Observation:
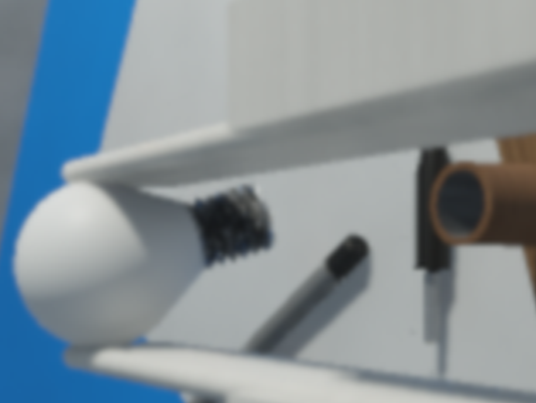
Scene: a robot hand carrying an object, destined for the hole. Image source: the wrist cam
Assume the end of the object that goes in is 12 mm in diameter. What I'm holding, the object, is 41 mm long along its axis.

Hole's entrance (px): (460, 203)
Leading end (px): (262, 215)
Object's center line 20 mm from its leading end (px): (144, 251)
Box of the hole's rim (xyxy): [436, 168, 485, 238]
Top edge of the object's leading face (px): (252, 181)
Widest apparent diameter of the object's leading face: 71 px
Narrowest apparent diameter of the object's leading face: 16 px
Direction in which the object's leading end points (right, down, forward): [0.95, -0.29, 0.10]
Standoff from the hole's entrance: 42 mm
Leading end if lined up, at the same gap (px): (260, 196)
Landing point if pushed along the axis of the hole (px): (462, 221)
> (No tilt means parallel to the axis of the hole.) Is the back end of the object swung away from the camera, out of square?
Yes
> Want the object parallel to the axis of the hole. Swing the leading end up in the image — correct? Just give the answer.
No
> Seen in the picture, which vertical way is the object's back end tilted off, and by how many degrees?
Down, 18°
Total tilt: 26°
